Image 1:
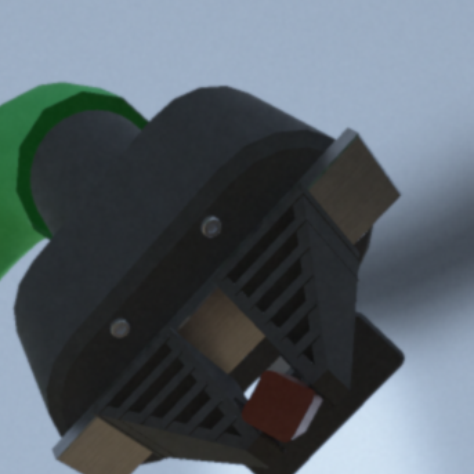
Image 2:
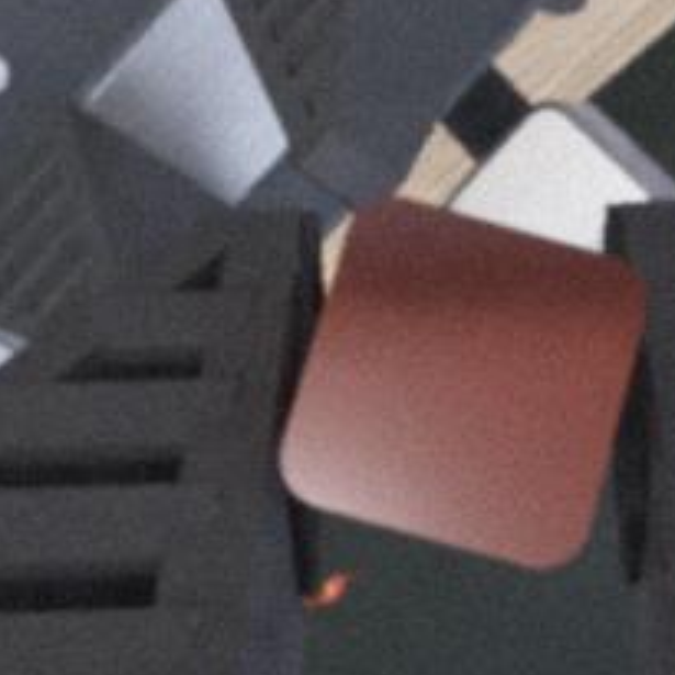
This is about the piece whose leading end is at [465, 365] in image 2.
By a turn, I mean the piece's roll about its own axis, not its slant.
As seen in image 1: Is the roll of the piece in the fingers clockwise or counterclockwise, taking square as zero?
counterclockwise

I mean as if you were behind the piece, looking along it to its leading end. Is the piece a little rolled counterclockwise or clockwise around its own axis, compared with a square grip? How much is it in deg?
clockwise, 17 degrees
